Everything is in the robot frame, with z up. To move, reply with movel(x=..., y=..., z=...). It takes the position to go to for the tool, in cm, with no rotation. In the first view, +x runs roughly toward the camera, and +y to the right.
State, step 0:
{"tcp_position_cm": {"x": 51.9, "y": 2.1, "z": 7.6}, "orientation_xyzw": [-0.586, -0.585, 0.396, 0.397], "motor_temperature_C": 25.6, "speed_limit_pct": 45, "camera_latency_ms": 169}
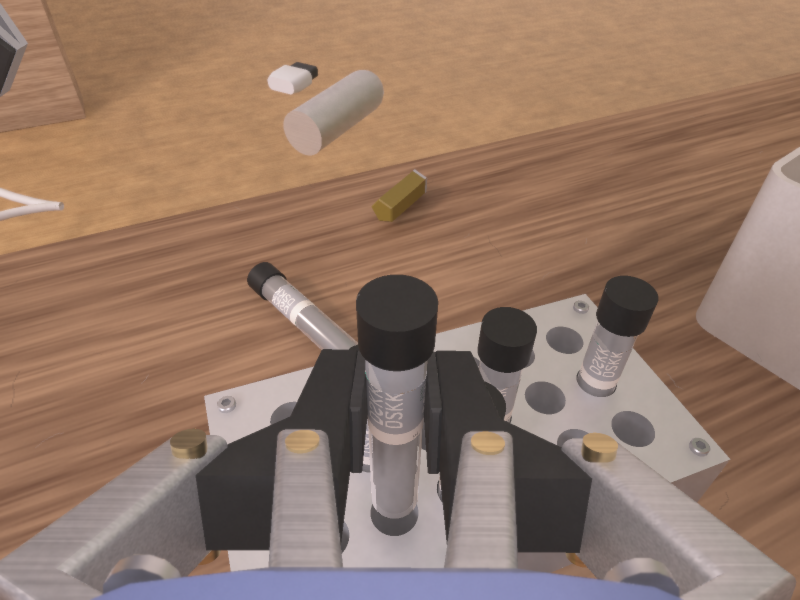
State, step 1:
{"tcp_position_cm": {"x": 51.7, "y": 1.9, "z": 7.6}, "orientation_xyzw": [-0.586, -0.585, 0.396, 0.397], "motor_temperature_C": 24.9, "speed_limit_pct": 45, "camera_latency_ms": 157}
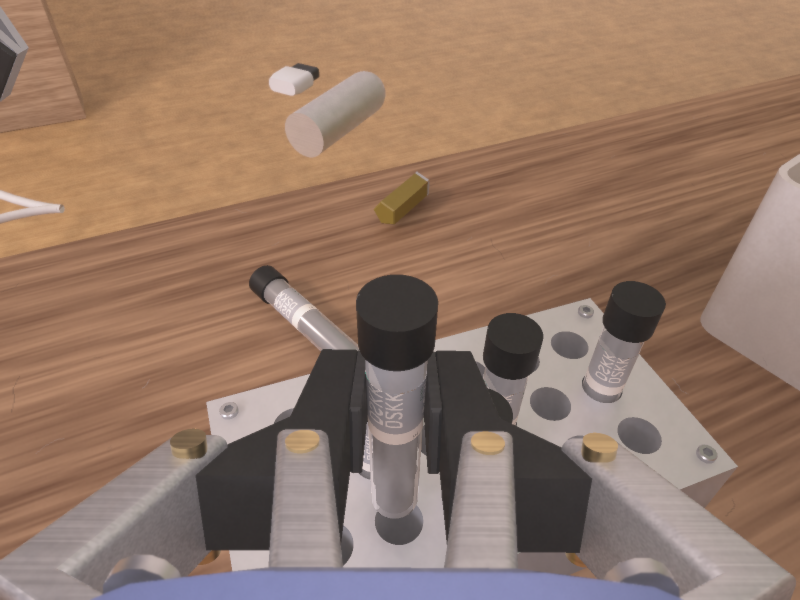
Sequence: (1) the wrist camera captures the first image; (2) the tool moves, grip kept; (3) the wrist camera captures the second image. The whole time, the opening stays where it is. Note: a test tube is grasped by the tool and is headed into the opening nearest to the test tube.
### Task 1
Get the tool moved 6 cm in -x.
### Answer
movel(x=45.7, y=1.9, z=7.6)
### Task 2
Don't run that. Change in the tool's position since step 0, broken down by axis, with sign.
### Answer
{"x": -0.2, "y": -0.2, "z": 0.0}
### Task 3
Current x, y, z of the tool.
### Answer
{"x": 51.7, "y": 1.9, "z": 7.6}
